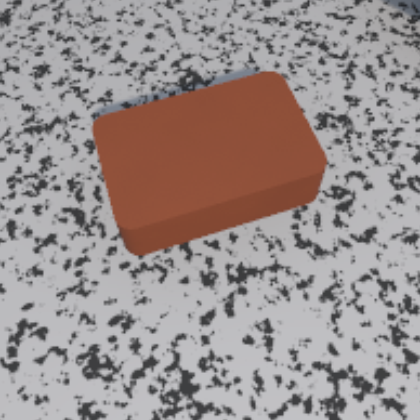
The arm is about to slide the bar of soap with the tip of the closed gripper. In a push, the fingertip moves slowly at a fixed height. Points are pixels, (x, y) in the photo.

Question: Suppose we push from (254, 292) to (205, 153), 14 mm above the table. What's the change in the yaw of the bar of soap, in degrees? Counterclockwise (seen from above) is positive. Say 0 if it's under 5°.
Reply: 0
